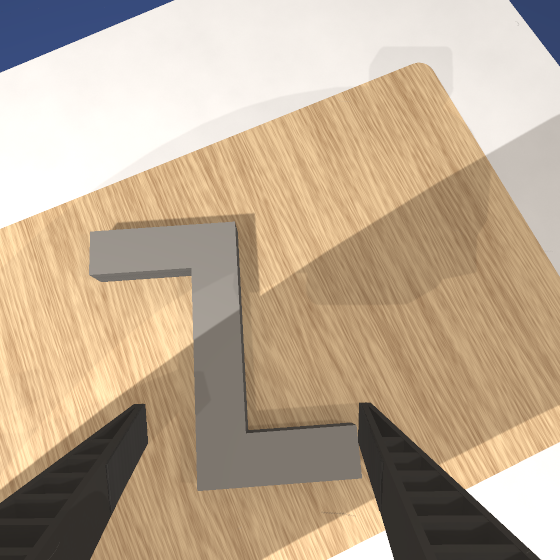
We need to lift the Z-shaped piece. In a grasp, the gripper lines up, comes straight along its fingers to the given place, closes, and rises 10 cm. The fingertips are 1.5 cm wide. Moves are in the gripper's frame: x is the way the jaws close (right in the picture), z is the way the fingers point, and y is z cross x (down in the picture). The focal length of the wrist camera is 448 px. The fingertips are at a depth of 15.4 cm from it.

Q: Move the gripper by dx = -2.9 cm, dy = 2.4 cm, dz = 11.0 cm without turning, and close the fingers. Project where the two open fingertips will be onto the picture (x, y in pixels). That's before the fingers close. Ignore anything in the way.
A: (154, 366) and (276, 365)

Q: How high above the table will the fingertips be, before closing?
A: 1.7 cm

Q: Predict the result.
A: It's held firmly, and lifts cleanly.

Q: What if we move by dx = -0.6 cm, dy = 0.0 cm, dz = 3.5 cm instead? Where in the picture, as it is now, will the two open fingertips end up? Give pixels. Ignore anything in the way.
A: (156, 381) and (329, 379)

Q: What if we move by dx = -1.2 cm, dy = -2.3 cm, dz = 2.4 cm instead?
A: (130, 338) and (319, 336)

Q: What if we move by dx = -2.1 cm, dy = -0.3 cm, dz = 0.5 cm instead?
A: (92, 408) and (298, 406)

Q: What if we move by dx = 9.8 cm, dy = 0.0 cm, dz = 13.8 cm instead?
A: (359, 312) and (472, 312)

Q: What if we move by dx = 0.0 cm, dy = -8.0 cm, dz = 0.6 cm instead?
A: (135, 187) and (362, 185)

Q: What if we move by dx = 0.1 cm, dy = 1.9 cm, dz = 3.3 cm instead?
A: (174, 425) and (345, 424)

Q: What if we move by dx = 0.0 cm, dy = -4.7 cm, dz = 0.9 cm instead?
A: (145, 285) and (357, 284)
